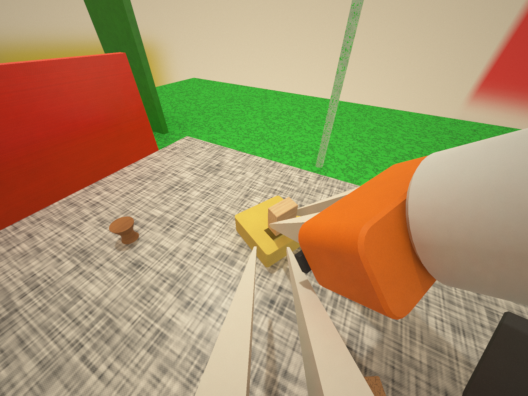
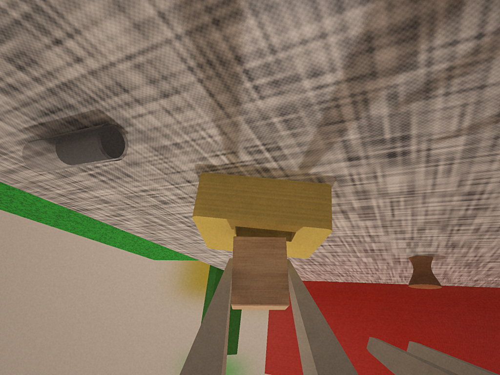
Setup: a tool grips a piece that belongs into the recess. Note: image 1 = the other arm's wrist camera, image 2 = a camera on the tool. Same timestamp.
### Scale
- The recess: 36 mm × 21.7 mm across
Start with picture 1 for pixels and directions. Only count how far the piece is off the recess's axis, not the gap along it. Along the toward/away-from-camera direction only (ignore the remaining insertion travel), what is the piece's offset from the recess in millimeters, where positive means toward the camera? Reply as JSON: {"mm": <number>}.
{"mm": -3}
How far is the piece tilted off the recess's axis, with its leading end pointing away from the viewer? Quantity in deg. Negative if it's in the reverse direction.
+7
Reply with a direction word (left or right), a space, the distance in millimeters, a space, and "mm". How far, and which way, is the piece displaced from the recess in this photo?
right 2 mm
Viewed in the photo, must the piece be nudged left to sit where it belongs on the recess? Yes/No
Yes
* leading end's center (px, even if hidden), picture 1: (281, 225)
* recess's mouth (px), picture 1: (279, 229)
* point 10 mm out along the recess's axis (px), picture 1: (280, 224)
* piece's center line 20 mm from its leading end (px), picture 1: (282, 216)
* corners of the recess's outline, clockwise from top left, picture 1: (263, 230), (284, 218), (295, 228), (274, 241)
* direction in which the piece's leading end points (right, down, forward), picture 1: [0.01, 0.68, 0.73]
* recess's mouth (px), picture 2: (264, 234)
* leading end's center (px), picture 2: (259, 240)
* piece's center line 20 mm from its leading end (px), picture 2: (259, 273)
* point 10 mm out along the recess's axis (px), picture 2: (263, 250)
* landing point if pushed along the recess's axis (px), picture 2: (259, 234)
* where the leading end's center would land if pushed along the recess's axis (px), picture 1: (281, 227)
